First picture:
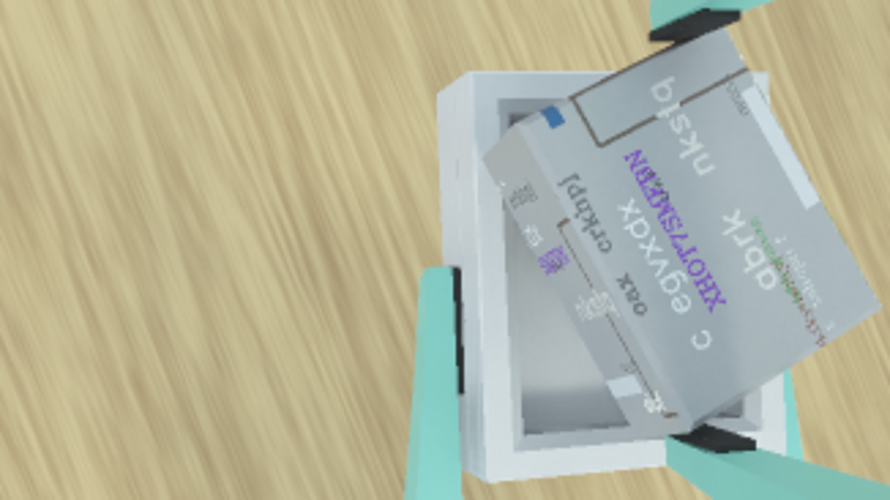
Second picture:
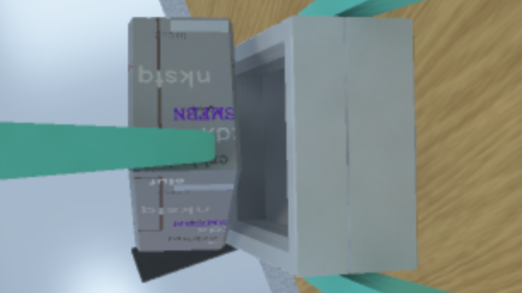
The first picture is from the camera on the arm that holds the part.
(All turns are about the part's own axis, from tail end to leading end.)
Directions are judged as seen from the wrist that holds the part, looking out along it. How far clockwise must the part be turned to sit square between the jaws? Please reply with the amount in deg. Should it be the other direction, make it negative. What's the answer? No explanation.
+25.5
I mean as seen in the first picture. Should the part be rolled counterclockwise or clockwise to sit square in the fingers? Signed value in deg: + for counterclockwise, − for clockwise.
-25.5
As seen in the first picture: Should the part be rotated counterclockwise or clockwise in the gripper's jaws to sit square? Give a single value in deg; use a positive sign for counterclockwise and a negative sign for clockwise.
-25.5
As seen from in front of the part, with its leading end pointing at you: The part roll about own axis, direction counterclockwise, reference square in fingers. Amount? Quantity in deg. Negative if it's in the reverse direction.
-25.5
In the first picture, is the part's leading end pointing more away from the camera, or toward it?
away
